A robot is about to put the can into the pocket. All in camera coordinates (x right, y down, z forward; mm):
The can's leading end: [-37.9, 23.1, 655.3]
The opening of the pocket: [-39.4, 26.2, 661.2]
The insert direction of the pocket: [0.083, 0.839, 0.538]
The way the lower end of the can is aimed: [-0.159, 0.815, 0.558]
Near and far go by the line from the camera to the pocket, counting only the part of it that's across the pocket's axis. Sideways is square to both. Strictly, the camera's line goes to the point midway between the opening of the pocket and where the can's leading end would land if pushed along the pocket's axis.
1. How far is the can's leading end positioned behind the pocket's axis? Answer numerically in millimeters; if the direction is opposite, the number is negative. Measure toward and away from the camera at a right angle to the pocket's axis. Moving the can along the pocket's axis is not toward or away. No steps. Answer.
-3.6
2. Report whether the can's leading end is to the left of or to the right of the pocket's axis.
right
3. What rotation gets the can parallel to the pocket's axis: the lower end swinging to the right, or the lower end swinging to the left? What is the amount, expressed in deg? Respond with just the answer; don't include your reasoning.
14° right
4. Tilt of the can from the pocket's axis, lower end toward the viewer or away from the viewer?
away
